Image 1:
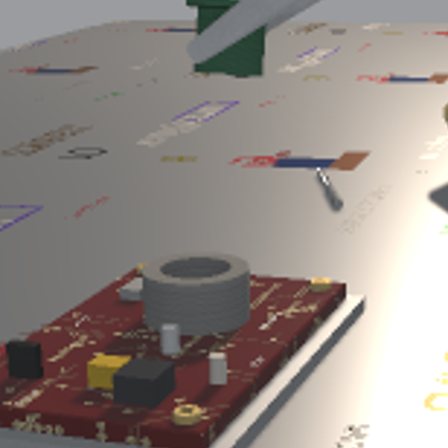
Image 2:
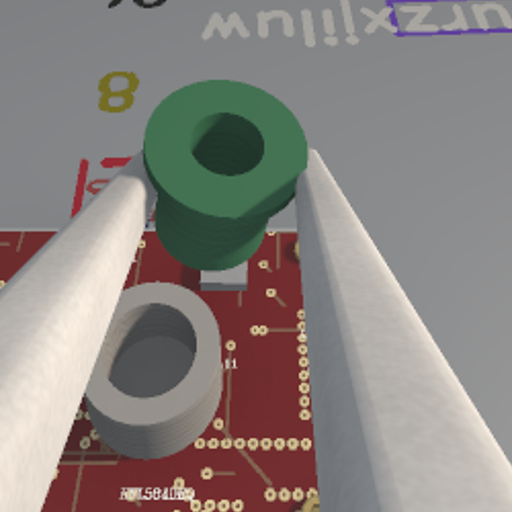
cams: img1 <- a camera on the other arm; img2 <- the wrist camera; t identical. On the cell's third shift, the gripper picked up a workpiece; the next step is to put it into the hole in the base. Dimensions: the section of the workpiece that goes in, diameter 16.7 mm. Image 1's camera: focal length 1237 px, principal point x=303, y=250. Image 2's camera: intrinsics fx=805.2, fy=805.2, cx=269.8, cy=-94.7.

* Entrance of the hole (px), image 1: x=195, y=267
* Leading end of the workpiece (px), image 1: x=228, y=74
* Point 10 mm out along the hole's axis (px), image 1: x=193, y=228
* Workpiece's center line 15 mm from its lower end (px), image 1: x=232, y=11
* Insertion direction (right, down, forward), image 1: [0.02, 0.96, 0.29]
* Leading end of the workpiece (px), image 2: x=210, y=217
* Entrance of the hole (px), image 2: x=149, y=348
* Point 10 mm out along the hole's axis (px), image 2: x=145, y=318
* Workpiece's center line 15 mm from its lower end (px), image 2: x=224, y=155
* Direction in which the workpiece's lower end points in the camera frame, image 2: [-0.17, 0.80, 0.58]
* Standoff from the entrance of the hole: 45.5 mm
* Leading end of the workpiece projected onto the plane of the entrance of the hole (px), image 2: x=220, y=375
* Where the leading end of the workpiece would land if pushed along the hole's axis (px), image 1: x=234, y=253
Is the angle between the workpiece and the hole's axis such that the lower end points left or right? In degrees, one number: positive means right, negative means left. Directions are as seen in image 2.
-9
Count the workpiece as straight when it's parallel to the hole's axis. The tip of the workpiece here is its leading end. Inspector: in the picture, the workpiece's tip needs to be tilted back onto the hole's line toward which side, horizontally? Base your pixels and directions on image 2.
Right
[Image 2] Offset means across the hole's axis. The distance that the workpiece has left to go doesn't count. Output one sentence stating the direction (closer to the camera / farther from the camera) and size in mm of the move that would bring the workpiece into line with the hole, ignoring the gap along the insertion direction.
Move it 7.4 mm farther from the camera.
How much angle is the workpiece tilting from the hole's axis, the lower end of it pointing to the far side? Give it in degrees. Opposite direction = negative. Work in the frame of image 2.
4
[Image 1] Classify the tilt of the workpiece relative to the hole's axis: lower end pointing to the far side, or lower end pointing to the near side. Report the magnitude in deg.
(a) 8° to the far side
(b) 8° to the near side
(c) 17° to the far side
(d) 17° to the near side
b
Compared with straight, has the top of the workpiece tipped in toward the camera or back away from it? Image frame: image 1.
It has tipped 8 degrees back away from the camera.
